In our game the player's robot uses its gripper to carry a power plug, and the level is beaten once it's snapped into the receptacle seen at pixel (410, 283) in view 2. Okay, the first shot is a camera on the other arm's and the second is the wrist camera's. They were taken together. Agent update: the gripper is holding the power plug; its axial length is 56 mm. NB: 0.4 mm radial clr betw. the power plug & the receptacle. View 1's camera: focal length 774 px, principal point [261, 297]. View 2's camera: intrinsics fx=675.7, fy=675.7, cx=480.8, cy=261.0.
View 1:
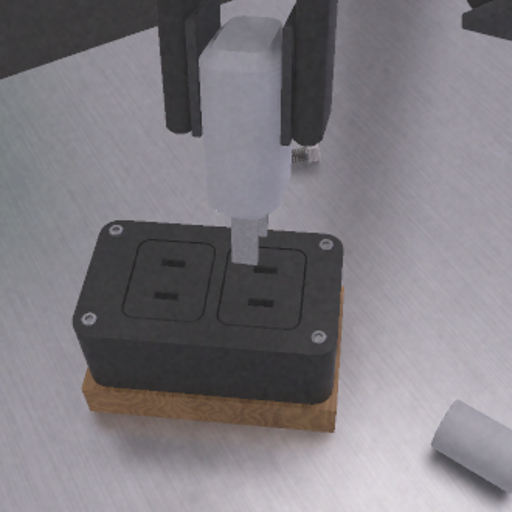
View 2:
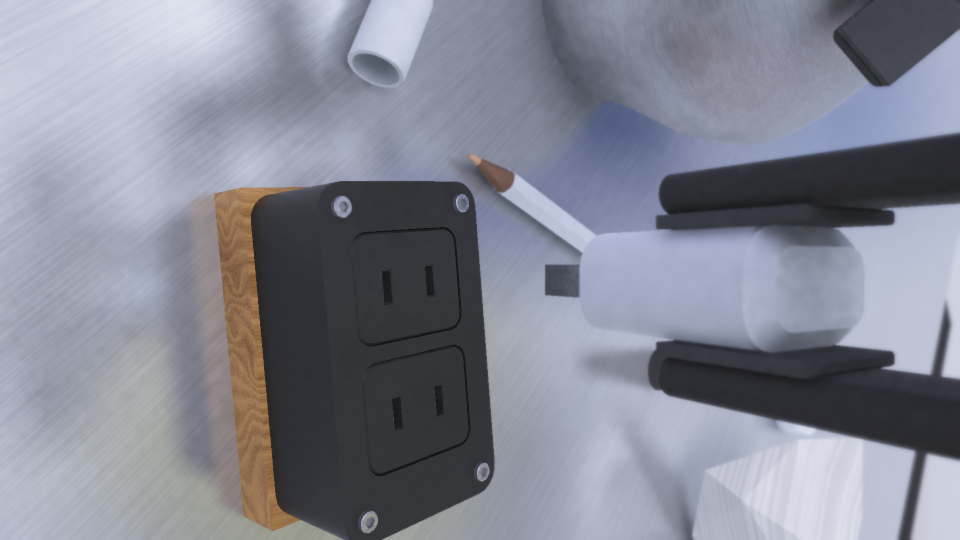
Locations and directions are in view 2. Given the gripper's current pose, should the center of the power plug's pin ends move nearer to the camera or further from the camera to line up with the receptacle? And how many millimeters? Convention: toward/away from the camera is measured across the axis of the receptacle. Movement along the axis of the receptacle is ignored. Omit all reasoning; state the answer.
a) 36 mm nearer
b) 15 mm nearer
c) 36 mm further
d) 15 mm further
b

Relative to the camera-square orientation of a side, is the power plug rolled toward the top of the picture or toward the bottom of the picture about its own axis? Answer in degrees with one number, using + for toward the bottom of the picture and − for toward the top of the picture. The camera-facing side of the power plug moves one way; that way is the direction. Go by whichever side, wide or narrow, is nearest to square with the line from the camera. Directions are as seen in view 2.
2

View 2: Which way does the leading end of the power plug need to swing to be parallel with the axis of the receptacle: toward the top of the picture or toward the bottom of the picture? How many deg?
Down, 2 deg

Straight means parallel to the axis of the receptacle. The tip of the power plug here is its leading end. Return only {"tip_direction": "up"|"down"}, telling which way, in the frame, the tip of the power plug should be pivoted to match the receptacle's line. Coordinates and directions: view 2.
{"tip_direction": "down"}

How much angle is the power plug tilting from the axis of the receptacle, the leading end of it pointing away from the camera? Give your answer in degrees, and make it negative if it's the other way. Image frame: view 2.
14

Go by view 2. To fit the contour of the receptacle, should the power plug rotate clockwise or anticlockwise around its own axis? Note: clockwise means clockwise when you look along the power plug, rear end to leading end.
Anticlockwise

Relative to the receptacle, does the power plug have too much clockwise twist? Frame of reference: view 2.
Yes.
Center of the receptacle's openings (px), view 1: [263, 285]
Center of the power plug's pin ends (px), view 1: [250, 248]
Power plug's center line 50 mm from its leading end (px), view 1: [248, 58]
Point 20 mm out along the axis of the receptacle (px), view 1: [261, 242]
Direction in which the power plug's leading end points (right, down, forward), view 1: [0.00, 0.78, 0.63]
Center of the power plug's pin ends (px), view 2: [571, 279]
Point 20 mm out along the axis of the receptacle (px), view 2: [471, 283]
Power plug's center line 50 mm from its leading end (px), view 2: [787, 287]
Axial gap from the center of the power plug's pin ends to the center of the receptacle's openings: 35 mm
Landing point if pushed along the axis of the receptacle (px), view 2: [457, 280]
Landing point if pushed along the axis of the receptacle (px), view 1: [254, 326]

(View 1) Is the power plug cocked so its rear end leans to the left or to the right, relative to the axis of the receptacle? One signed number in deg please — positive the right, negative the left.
2

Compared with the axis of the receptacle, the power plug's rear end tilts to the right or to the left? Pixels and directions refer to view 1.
Right
